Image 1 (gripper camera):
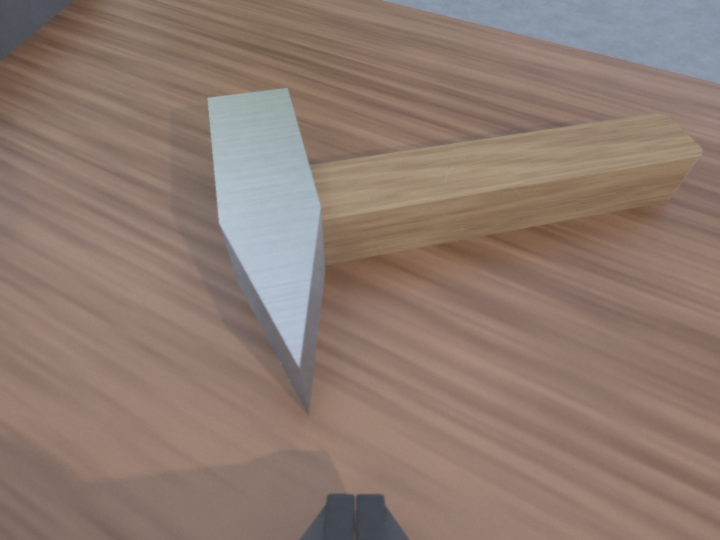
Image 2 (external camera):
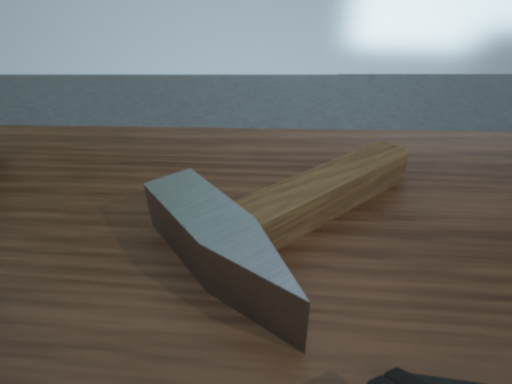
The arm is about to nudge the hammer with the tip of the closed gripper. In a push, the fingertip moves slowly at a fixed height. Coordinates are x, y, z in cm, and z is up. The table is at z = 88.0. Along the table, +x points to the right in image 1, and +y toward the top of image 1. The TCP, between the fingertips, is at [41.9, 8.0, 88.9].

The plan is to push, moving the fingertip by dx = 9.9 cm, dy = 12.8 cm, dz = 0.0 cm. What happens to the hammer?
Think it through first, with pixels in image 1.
The push goes from [355, 527] to [604, 170].
In image 1, it goes mostly up.
The center of mass is at [288, 205]. Projected to the push's height, it's at [290, 217].
The push's line passes right of the center of mass.
Pushing up, right of the center of mass, turns it counterclockwise.
Answer: It slides, and turns counterclockwise by about 10° (seen from above).
